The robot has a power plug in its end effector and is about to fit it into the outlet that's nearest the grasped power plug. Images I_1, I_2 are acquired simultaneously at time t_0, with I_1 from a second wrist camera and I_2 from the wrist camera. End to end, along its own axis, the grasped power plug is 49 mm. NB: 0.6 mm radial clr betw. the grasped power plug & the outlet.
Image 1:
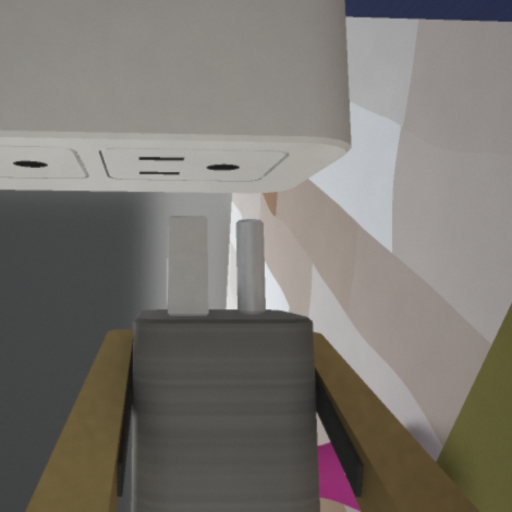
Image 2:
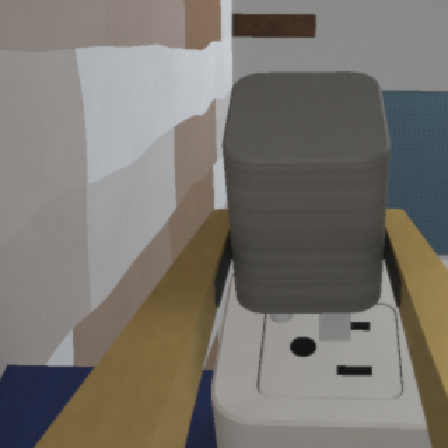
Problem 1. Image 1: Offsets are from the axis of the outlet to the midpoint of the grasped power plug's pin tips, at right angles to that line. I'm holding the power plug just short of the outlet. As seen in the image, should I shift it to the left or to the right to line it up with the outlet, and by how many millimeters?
To the left, 4.5 mm
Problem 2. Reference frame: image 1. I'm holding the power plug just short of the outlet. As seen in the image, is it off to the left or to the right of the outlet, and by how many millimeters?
To the right, 4.5 mm
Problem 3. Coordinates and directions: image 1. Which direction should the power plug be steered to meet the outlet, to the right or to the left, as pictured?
It should be steered to the left.
